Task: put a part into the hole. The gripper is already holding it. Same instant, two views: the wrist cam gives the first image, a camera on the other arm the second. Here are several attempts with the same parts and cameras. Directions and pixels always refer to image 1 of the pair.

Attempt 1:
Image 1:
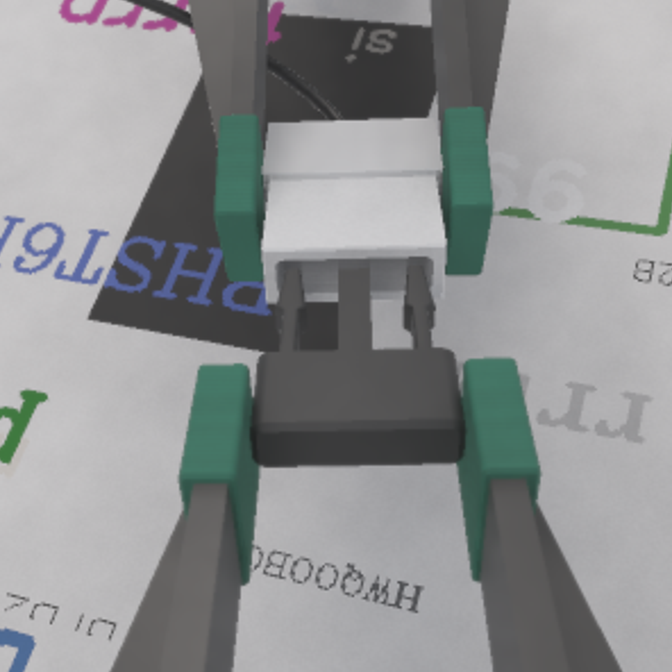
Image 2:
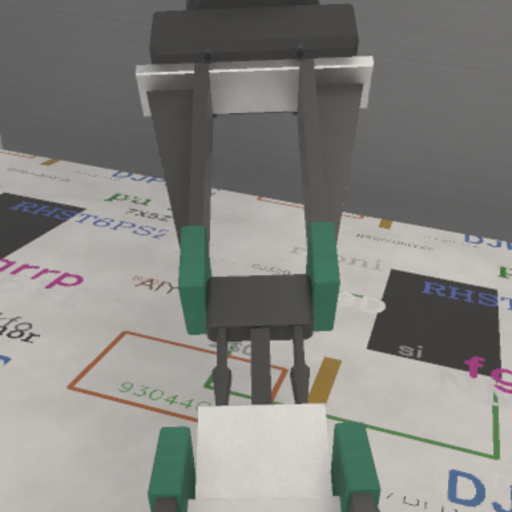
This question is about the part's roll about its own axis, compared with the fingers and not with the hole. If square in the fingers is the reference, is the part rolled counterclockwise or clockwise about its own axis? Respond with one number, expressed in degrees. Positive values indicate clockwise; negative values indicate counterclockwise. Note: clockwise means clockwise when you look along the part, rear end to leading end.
0

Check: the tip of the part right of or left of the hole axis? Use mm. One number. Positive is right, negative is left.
0

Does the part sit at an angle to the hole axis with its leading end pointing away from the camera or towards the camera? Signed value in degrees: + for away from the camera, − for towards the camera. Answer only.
0

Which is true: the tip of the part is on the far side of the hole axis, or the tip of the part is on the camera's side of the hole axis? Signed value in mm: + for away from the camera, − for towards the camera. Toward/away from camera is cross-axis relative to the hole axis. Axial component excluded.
0

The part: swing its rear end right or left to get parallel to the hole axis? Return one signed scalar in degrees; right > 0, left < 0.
0

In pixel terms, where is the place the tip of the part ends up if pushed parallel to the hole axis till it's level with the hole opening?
(354, 275)

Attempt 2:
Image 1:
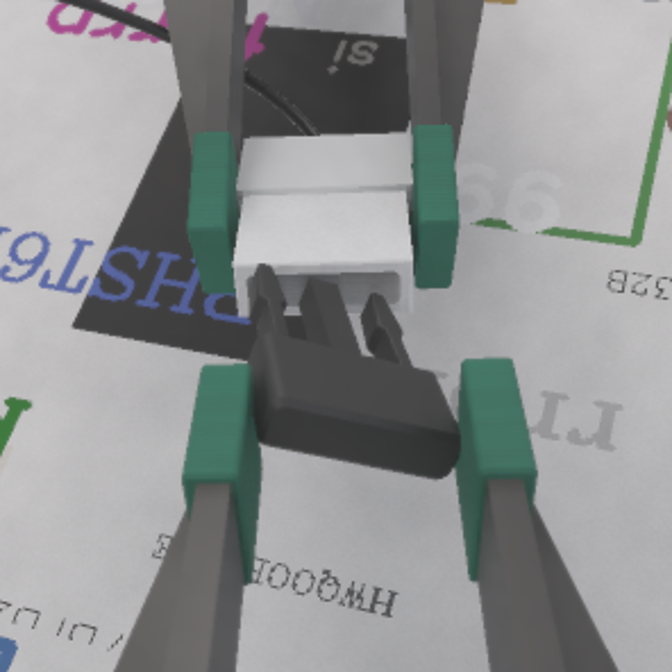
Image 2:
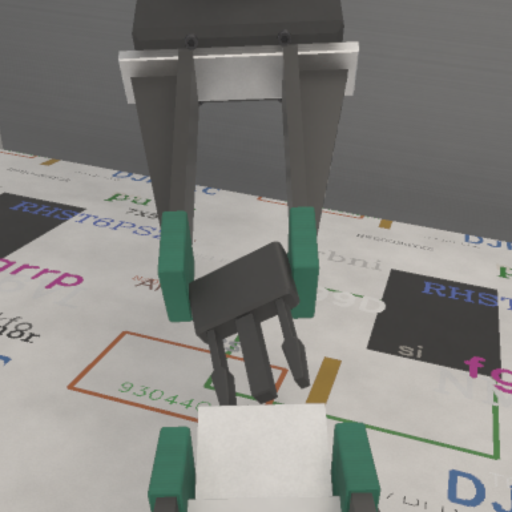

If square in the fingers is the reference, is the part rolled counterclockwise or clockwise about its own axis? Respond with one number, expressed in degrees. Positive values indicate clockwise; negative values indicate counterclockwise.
23

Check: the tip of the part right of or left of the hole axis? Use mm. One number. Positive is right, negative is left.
-1

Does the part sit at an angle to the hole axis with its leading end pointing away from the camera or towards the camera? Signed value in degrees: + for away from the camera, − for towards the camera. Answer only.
4

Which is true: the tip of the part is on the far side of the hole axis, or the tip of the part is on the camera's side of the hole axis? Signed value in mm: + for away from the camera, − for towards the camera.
-2

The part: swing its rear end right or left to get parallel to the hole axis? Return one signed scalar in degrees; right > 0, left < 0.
-10

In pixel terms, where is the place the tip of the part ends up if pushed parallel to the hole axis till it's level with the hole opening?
(317, 280)

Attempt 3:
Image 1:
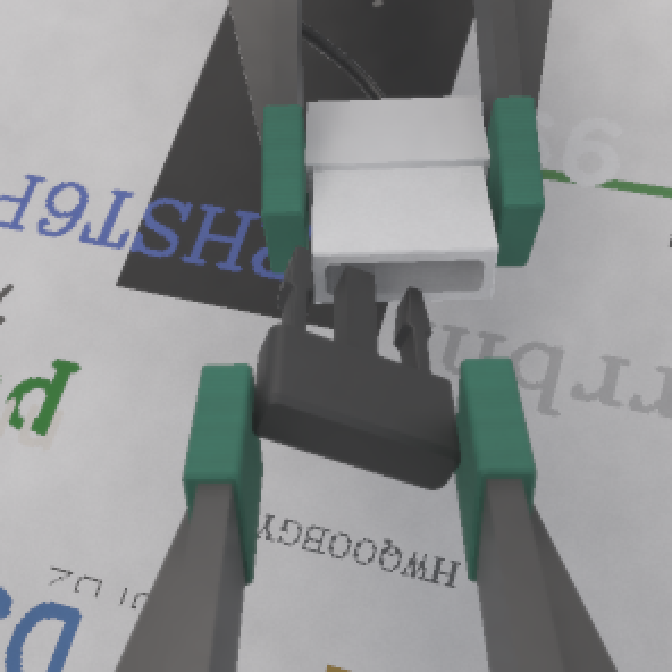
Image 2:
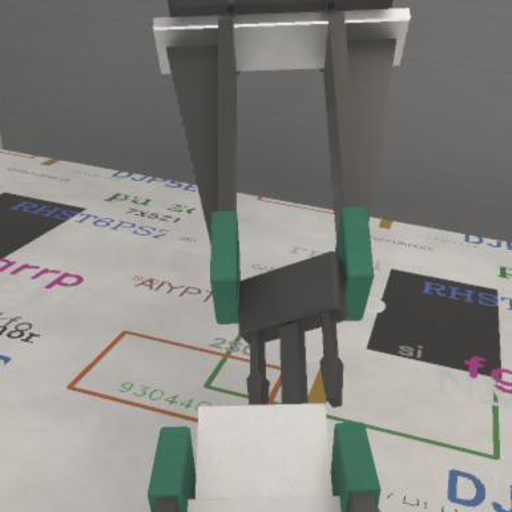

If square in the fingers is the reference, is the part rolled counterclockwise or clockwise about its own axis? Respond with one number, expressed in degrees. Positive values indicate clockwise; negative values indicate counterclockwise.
24

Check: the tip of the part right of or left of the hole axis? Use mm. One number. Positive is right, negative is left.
-9

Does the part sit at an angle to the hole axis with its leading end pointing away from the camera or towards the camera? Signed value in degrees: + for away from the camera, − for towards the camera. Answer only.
6

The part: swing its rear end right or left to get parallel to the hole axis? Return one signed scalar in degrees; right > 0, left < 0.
0

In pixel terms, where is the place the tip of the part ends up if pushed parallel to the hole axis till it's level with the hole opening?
(354, 277)

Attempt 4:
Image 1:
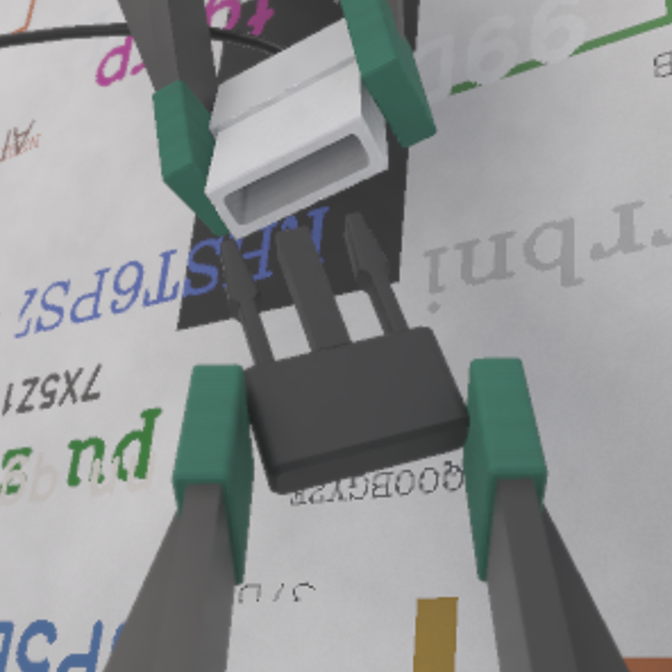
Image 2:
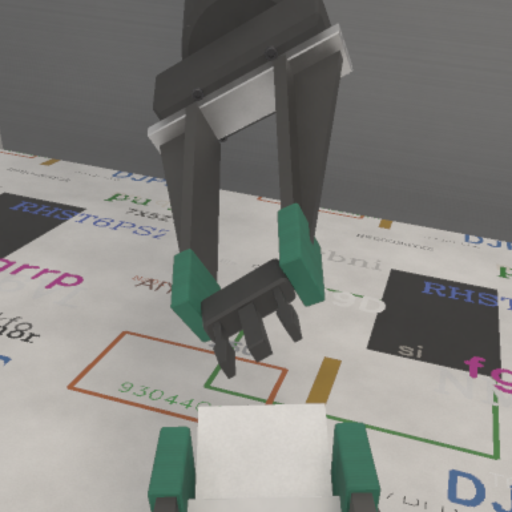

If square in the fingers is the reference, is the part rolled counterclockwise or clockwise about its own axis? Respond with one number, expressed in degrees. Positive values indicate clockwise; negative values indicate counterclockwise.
3

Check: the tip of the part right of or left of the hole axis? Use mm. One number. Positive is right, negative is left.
0

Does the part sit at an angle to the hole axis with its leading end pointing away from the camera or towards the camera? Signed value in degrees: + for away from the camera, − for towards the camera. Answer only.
-17

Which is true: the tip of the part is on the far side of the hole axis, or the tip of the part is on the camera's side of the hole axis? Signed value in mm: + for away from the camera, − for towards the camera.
0

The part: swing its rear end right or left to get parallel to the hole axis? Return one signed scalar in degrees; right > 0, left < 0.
-19

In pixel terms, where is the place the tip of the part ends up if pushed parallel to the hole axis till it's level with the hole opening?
(295, 181)
